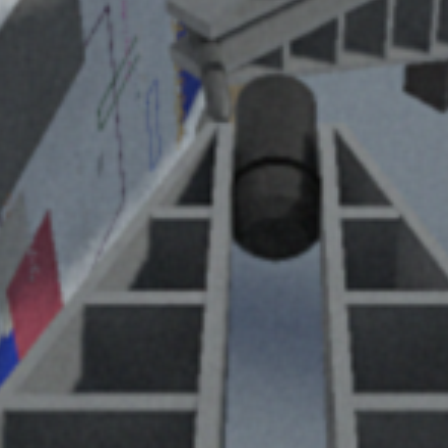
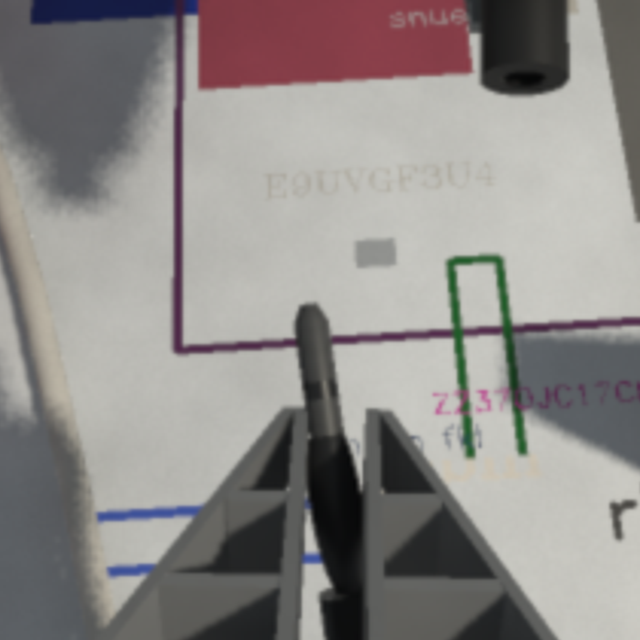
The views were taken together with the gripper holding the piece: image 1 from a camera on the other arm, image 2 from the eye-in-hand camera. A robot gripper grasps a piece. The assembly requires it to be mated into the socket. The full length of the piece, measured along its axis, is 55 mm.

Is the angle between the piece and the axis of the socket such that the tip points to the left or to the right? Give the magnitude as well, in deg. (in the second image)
Left, 9 degrees
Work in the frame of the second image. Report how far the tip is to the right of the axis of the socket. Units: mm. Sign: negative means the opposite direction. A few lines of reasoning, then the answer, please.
Tip at [308, 303], socket at [524, 79]
Gap along the axis ≈ 26.3 mm
Pushed straight in, it lands at [314, 99]
Its miss has a component of 209.1 px to the left
Scale that way ≈ 8.11 px/mm
Offset = 209.1 / 8.11 = 25.8 mm
=> -25.8
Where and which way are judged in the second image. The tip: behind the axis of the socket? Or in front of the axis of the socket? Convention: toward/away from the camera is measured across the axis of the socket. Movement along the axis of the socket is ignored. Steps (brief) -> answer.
The second image: tip at [308, 303], socket at [524, 79]
The first image: tip at [222, 122], socket at [275, 105]
Let g be the gap along the axis, d the offset away from the second image's camera, and s the offset to the right in the second image
s ≈ -25.8 mm
In the second image it looks 26.1 mm out along the axis: 0.93 g + 0.37 d + 0.04 s = 26.1
In the first image it looks -8.7 mm across the axis (right is positive): -1.0 d + 0.06 s = -8.7
Solving: g = 26.3 mm, d = 7.2 mm
=> Behind
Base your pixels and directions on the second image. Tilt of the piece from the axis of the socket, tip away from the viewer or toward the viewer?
Toward
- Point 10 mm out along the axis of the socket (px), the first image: [275, 59]
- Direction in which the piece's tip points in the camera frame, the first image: [0.18, 0.70, -0.69]
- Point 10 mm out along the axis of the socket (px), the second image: [524, 159]
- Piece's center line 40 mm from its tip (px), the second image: [353, 626]
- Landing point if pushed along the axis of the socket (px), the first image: [215, 241]
